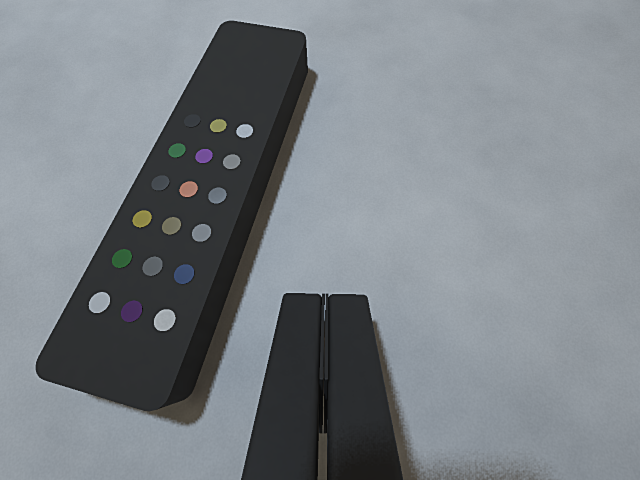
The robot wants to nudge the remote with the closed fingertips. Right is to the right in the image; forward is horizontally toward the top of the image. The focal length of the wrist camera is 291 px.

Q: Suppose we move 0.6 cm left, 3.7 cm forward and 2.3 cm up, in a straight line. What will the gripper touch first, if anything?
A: Nothing

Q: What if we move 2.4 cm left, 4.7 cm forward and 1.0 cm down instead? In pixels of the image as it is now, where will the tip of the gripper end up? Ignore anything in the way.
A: [270, 211]

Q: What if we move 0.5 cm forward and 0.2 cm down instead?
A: [324, 304]
